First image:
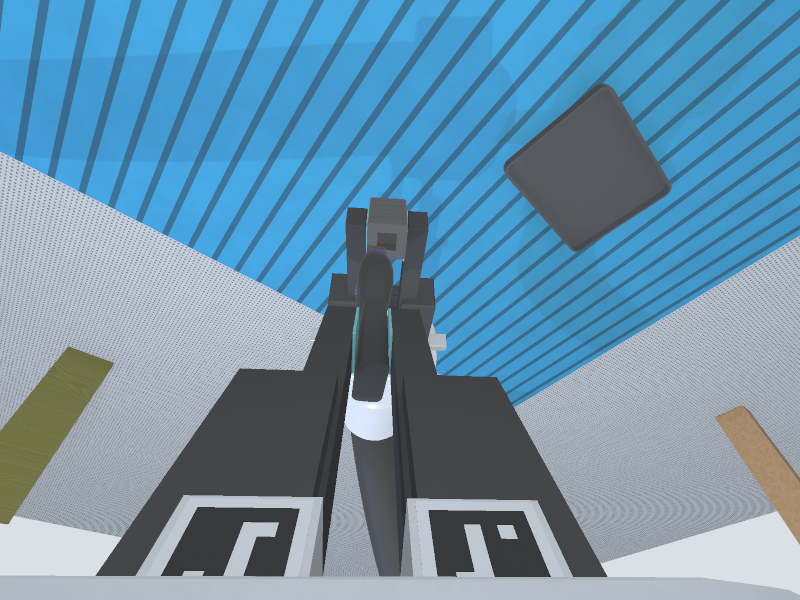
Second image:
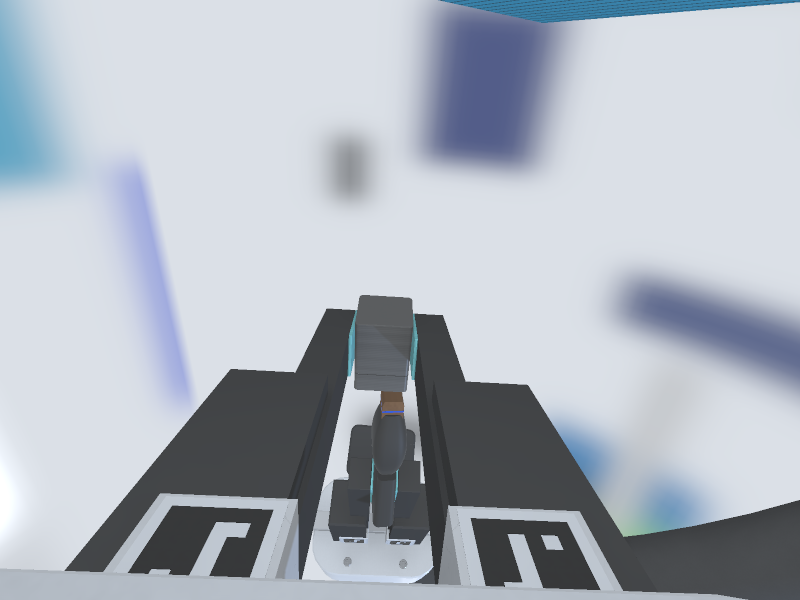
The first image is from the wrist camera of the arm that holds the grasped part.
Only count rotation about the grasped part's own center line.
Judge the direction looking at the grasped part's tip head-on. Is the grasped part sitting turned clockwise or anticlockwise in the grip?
anticlockwise

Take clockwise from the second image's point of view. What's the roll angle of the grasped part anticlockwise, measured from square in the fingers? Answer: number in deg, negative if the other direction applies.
6

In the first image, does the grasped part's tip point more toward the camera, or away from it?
away

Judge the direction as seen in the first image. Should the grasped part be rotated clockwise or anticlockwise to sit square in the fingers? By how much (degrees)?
anticlockwise, 6°

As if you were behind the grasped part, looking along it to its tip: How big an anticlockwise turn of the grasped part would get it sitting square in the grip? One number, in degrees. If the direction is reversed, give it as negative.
6
